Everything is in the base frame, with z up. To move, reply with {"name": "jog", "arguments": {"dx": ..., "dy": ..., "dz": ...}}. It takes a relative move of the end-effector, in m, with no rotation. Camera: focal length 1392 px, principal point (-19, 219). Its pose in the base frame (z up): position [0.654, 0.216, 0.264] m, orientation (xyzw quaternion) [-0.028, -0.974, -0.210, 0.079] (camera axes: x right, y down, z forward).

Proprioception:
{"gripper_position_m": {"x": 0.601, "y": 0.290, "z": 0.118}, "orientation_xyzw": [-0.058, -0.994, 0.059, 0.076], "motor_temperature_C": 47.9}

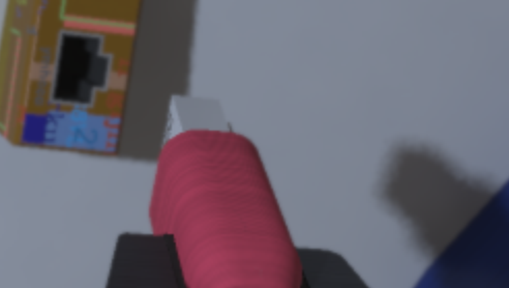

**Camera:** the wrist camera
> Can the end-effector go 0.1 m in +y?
{"name": "jog", "arguments": {"dx": 0.000, "dy": 0.100, "dz": 0.000}}

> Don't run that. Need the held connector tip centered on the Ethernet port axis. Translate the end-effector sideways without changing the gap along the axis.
{"name": "jog", "arguments": {"dx": 0.000, "dy": 0.000, "dz": 0.000}}
